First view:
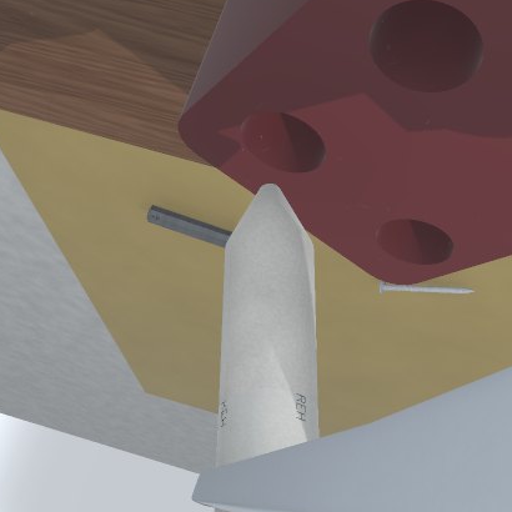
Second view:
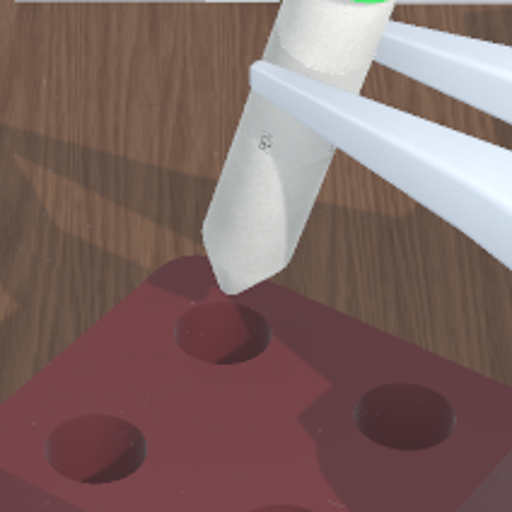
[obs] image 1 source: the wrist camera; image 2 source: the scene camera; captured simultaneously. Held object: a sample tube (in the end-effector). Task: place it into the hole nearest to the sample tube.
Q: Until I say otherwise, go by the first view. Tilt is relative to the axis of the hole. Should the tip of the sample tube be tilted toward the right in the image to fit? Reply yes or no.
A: yes

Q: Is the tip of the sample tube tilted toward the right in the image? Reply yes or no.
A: no

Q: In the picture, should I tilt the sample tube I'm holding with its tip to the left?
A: No

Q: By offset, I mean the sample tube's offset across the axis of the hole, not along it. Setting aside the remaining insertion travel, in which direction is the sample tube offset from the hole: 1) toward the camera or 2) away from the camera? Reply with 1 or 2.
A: 1

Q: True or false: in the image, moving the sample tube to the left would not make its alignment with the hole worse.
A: True

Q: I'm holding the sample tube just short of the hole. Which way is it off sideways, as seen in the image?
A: Right.

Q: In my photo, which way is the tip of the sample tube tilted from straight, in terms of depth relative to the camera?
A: Away from the camera

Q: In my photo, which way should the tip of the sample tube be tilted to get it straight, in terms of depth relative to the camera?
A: Toward the camera

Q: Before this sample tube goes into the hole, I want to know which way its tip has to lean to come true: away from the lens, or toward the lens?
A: Toward the lens
